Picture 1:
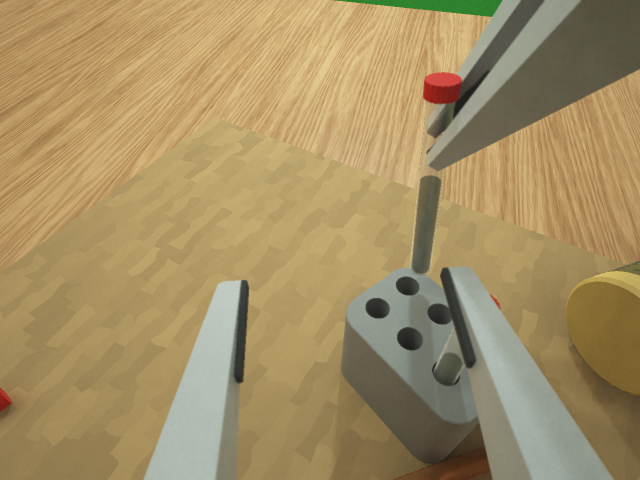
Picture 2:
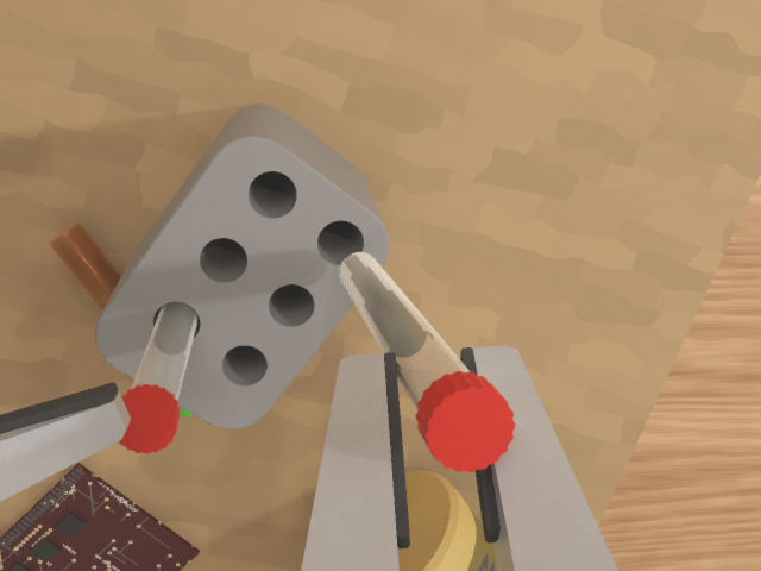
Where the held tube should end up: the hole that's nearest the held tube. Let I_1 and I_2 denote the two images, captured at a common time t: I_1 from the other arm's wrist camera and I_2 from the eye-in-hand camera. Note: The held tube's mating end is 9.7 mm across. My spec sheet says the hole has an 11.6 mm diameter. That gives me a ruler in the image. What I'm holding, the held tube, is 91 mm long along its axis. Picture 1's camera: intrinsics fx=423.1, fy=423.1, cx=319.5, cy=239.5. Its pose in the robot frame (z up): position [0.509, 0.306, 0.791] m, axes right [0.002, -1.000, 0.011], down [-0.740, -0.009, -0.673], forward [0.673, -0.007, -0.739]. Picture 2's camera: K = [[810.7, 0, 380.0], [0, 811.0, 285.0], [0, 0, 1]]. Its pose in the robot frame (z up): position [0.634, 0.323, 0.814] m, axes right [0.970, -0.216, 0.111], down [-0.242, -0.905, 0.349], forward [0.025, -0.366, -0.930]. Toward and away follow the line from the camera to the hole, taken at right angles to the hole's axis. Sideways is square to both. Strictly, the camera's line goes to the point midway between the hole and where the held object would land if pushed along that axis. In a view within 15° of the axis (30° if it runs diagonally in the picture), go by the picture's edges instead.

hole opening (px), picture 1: [407, 285]
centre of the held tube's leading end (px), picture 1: [420, 269]
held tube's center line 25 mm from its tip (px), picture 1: [424, 229]
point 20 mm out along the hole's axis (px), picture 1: [414, 259]
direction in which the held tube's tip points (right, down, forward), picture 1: [0.07, 0.74, 0.67]
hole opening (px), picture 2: [340, 243]
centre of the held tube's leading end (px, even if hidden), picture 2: [358, 271]
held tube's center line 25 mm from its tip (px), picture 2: [378, 298]
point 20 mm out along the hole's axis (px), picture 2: [346, 270]
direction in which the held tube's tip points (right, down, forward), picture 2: [-0.19, -0.25, 0.95]
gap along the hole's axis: 9.8 mm
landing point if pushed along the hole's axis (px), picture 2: [355, 258]
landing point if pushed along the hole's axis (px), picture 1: [416, 281]
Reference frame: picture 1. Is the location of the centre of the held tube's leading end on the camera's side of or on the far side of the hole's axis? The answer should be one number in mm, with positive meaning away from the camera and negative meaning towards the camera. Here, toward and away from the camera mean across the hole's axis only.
+4.1
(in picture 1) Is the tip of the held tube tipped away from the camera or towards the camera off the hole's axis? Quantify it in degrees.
4° towards
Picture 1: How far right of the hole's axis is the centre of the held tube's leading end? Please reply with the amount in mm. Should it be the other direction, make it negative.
+3.5
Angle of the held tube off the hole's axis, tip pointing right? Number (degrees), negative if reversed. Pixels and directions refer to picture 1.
+7
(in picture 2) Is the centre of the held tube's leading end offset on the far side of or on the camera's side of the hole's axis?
far side
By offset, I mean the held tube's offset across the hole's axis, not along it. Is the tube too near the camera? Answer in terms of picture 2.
No
